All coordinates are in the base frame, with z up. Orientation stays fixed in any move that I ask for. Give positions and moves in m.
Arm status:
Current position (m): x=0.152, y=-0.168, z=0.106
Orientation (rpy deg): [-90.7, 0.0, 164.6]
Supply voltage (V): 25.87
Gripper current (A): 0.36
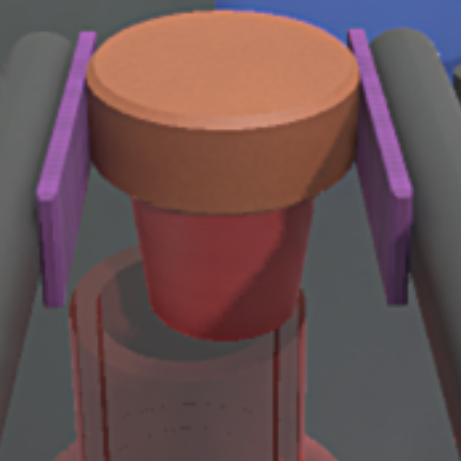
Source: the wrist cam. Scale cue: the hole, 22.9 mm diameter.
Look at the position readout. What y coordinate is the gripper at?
-0.168
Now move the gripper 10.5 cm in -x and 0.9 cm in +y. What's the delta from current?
x=-0.105, y=0.009, z=0.000
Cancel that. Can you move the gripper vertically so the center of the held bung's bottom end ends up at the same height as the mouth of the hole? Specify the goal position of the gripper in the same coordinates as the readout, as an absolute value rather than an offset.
x=0.152, y=-0.168, z=0.105
